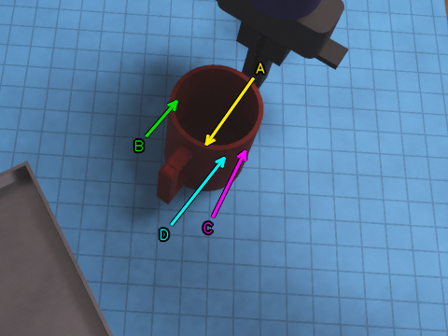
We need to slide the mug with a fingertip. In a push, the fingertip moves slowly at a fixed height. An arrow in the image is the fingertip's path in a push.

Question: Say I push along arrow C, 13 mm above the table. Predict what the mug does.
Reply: It slides, and turns counterclockwise by about 50° (seen from above).
